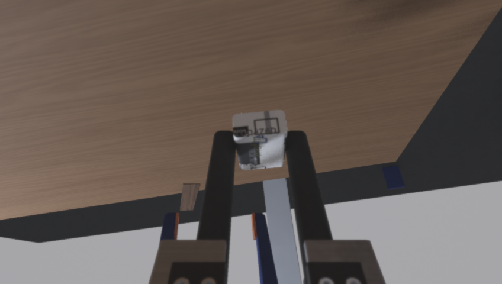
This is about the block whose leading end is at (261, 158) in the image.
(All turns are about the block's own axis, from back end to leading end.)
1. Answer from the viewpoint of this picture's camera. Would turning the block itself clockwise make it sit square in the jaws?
Yes

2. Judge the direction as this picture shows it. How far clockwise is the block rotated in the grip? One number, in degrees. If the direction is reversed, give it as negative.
-4

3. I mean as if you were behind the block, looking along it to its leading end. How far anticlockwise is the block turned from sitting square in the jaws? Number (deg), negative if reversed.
4

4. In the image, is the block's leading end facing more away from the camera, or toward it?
Away
